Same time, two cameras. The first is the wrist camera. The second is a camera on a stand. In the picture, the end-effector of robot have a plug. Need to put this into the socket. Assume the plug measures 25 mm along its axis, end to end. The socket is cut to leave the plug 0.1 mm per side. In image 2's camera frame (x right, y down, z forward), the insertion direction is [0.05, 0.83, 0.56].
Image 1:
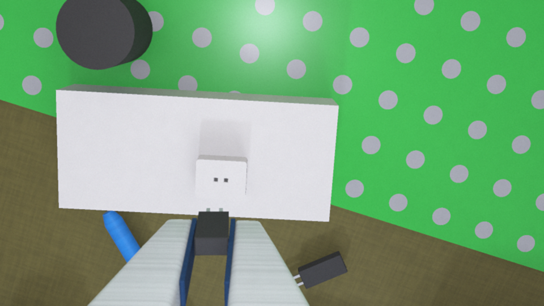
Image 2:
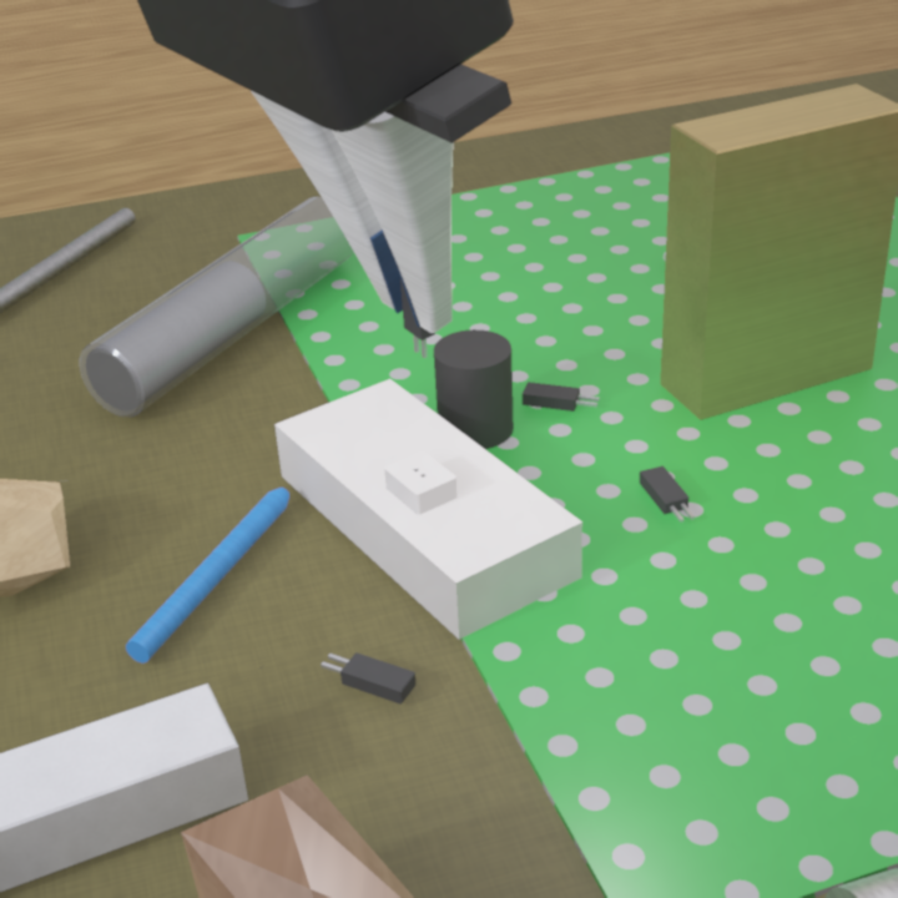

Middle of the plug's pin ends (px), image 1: (214, 209)
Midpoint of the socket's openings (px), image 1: (220, 180)
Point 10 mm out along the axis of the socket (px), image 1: (218, 188)
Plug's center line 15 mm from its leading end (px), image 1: (212, 230)
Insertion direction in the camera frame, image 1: [-0.01, -0.22, 0.97]
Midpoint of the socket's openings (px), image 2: (419, 472)
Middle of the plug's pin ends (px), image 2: (420, 354)
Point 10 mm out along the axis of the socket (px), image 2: (417, 443)
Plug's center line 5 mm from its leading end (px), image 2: (419, 338)
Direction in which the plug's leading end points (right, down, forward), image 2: [0.04, 0.79, 0.61]
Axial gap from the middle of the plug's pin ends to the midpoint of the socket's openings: 38.5 mm
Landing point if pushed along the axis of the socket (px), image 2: (428, 471)
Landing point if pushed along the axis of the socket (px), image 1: (224, 174)
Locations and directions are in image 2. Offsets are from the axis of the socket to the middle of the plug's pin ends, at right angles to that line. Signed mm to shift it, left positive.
2.5 mm
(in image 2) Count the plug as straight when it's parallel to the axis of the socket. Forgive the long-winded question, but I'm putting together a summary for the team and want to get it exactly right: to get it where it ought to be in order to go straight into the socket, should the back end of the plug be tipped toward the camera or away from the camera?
Away
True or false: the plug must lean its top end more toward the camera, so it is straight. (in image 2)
False
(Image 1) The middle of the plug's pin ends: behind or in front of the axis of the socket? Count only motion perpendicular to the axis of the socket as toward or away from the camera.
In front
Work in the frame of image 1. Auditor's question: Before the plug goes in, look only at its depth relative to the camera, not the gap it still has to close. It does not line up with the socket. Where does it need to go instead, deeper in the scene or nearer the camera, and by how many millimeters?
Deeper in the scene, 2.4 mm
